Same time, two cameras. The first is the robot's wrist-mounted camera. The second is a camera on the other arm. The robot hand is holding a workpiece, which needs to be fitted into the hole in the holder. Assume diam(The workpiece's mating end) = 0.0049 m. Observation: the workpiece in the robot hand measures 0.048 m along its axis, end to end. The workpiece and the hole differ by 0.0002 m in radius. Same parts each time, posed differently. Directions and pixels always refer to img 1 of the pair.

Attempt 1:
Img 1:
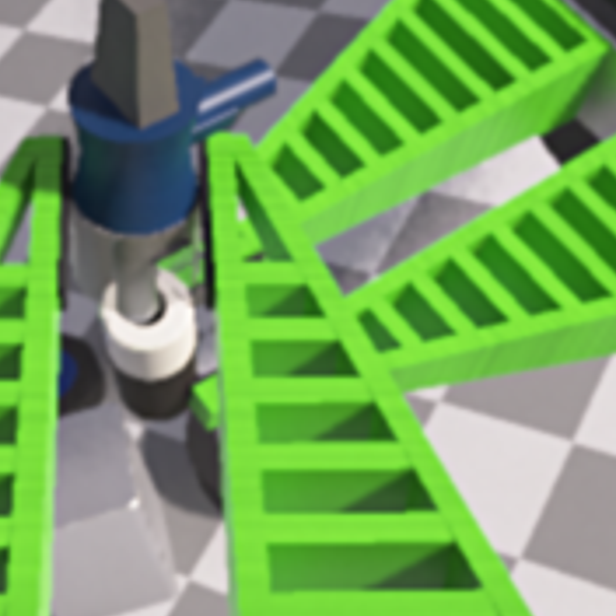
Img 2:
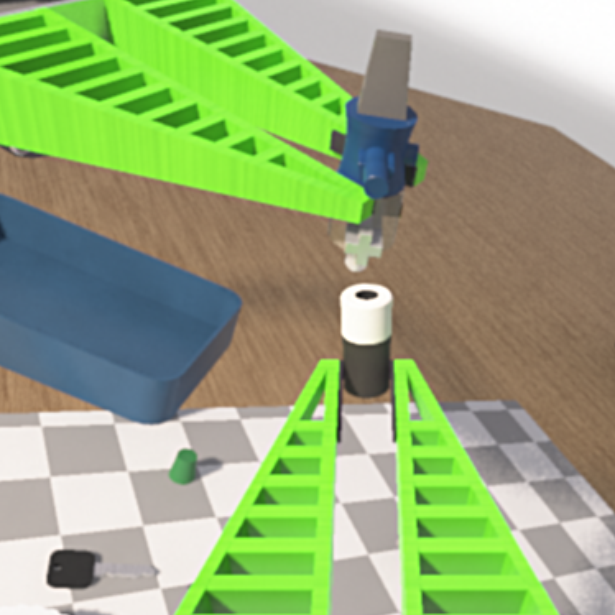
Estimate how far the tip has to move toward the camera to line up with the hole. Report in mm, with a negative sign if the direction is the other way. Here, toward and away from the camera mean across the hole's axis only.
-3
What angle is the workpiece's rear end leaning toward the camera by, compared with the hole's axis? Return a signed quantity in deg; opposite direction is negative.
-12
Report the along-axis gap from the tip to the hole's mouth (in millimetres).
6 mm

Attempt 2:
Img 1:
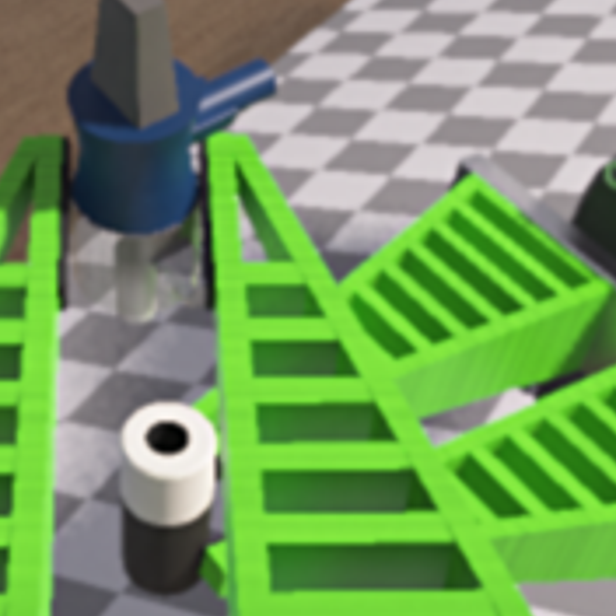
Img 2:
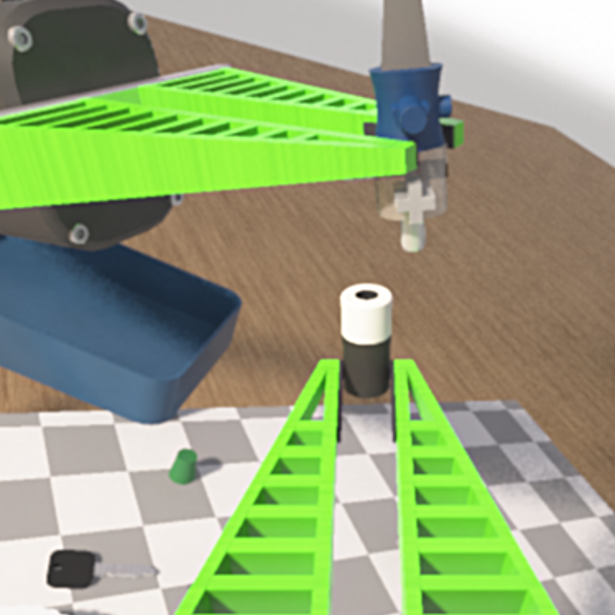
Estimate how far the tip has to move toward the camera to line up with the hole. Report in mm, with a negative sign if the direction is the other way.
+9
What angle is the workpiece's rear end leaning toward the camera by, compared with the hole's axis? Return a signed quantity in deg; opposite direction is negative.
+5
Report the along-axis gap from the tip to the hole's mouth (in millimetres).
12 mm

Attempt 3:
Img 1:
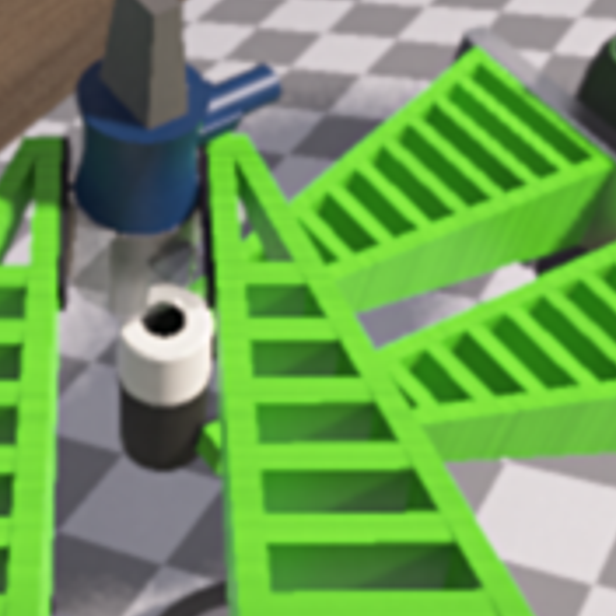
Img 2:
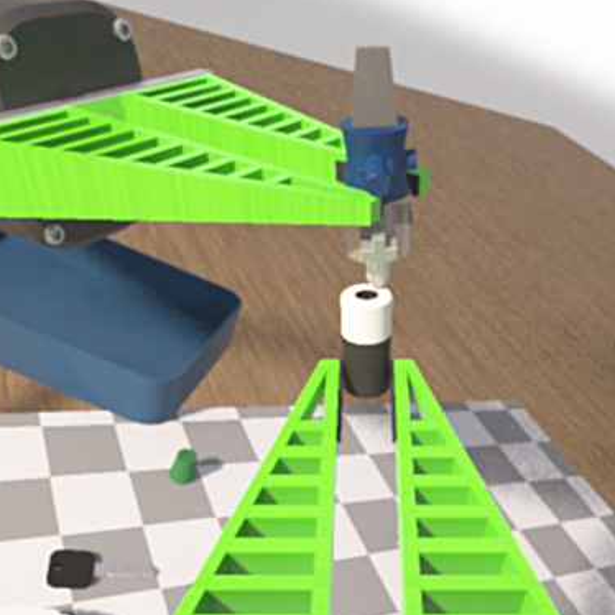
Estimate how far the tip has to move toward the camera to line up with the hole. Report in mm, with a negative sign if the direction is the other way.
0
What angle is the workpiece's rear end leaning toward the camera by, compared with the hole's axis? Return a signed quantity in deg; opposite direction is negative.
0
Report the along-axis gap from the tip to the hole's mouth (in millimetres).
1 mm

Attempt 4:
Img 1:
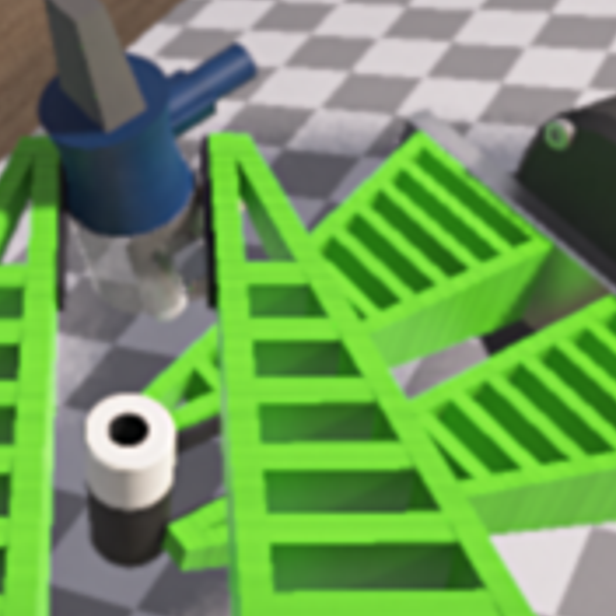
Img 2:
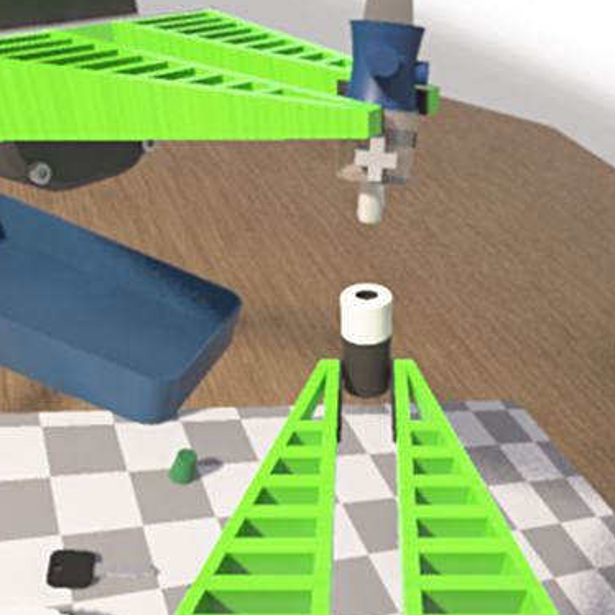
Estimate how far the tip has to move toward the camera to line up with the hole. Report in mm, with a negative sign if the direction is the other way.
+4
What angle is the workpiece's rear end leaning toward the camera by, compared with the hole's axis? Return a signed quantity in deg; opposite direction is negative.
+1
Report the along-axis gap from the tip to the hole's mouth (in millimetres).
19 mm

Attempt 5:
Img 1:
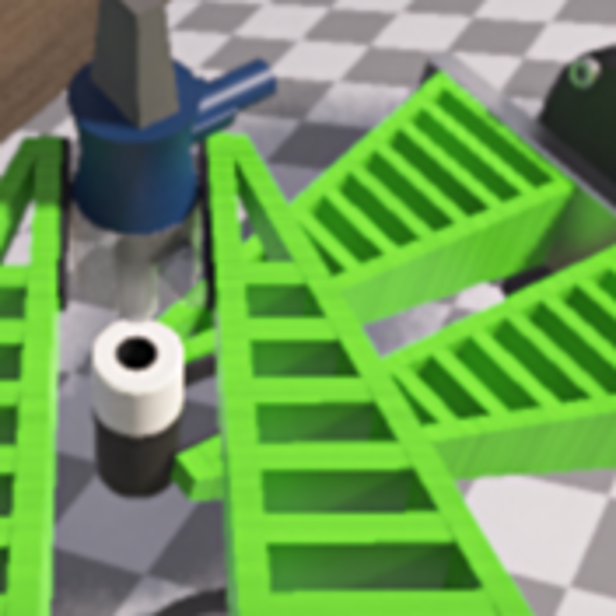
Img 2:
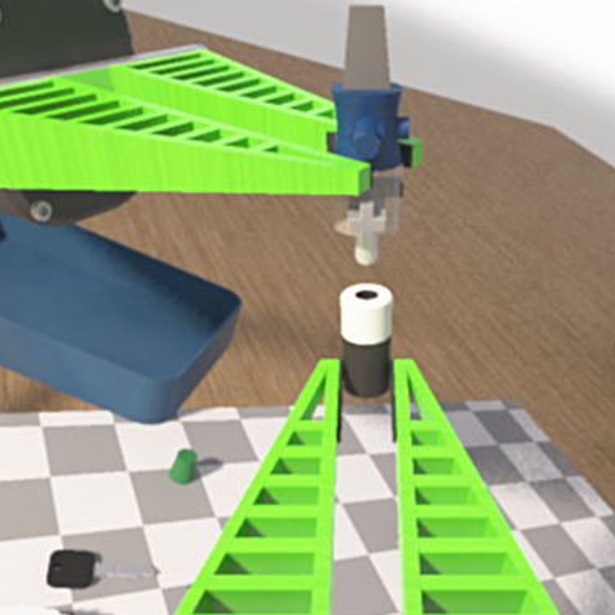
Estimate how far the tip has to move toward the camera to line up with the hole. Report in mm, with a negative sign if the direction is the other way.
0
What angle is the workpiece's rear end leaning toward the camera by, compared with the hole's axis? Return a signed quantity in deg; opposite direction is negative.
0
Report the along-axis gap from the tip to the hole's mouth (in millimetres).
8 mm
